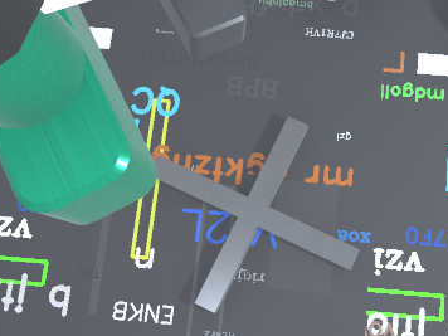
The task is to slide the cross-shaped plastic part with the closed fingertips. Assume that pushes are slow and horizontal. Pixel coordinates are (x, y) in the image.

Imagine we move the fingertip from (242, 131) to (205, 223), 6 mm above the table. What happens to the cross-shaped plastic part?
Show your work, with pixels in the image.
In the image, it goes mostly down.
The center of mass is at (253, 212).
The push's line passes left of the center of mass.
Pushing down, left of the center of mass, turns it counterclockwise.
Answer: It slides, and turns counterclockwise by about 25° (seen from above).
